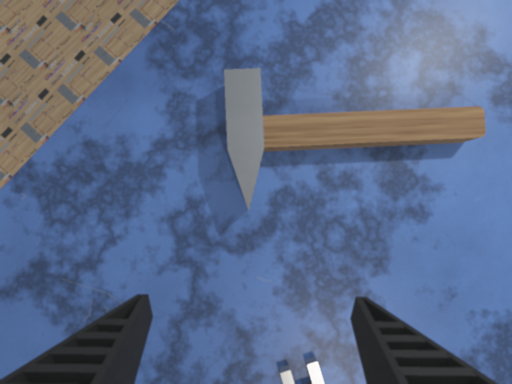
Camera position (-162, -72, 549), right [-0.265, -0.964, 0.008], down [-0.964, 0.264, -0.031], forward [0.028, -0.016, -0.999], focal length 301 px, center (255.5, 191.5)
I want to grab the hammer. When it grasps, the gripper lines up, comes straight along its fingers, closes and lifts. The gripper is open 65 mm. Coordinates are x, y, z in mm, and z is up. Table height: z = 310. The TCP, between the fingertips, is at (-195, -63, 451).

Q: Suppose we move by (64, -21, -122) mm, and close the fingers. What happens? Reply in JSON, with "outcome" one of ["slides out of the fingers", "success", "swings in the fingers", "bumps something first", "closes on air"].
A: {"outcome": "success"}
